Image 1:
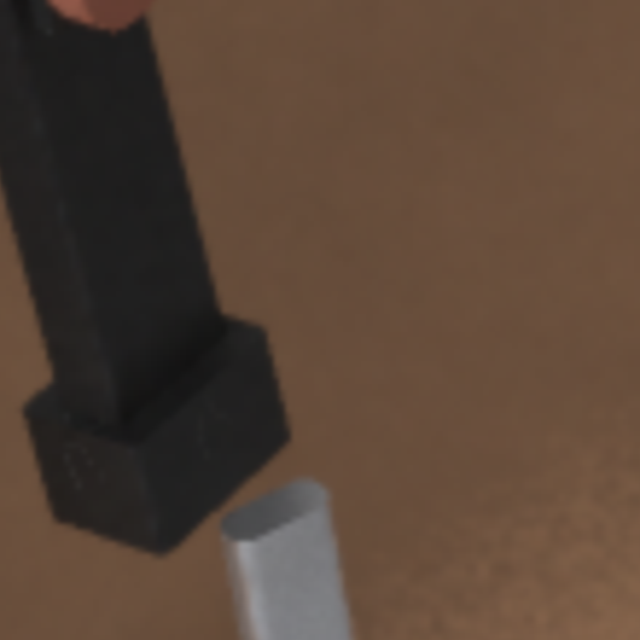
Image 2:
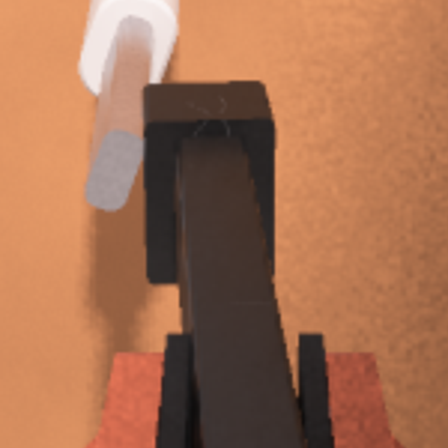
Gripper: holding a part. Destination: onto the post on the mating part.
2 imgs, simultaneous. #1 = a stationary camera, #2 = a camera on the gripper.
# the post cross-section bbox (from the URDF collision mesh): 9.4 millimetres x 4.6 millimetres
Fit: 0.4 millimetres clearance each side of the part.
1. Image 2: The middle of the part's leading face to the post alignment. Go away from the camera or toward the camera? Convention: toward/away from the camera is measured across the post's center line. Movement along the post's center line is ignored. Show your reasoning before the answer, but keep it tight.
Image 2: leading end at [204, 159], post at [114, 170]
Image 1: leading end at [173, 479], post at [274, 510]
Let g be the gap along the axis, d the offset away from image 2's camera, and s the offset to the right in image 2
s ≈ 9.6 mm
In image 2 it looks -2.1 mm out along the axis: 0.41 g + 0.91 d - 0.06 s = -2.1
In image 1 it looks 4.0 mm out along the axis: 0.8 g + 0.4 d + 0.45 s = 4.0
Solving: g = 0.6 mm, d = -1.9 mm
Answer: Away
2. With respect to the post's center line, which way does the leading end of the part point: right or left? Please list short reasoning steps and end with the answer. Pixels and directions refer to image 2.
Leading end at [204, 159]
50 mm back along its center line: [237, 398]
If it were straight, that would be at [207, 413]
The difference has a component of 29.0 px right
At about 12.62 px/mm, that's 29.0 / 12.62 = 2.3 mm
Its rear end leans asin(2.3 / 50) = 3° that way, so its leading end points left
Answer: Left
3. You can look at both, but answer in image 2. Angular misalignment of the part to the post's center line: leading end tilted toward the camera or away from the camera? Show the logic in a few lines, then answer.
Leading end at [204, 159]
50 mm back along its center line: [237, 398]
If it were straight, that would be at [207, 413]
The difference has a component of 15.8 px toward the camera
At about 11.04 px/mm, that's 15.8 / 11.04 = 1.4 mm
Its rear end leans asin(1.4 / 50) = 2° that way, so its leading end points away from the camera
Answer: Away
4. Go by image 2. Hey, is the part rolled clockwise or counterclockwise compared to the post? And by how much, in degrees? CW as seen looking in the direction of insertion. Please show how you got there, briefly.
Across its leading end, its midline runs from [143, 161] to [265, 158]
Matched to the post, that would run from [146, 142] to [261, 177]
So it's rolled about 20° counterclockwise
Answer: Counterclockwise, 20°
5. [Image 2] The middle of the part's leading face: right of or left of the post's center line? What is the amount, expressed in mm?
Right, 9.6 mm
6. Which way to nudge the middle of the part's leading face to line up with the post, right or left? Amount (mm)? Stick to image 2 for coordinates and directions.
Left, 9.6 mm
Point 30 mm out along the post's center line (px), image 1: [218, 209]
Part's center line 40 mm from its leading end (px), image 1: [67, 78]
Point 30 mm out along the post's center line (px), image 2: [99, 305]
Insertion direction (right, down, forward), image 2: [-0.03, -0.33, 0.94]
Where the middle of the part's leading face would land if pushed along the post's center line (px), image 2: [204, 157]
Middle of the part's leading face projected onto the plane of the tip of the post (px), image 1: [174, 486]
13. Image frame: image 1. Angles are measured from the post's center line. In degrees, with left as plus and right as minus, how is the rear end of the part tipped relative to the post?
+3°
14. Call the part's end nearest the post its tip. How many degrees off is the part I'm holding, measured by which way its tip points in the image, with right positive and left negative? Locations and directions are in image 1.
3°
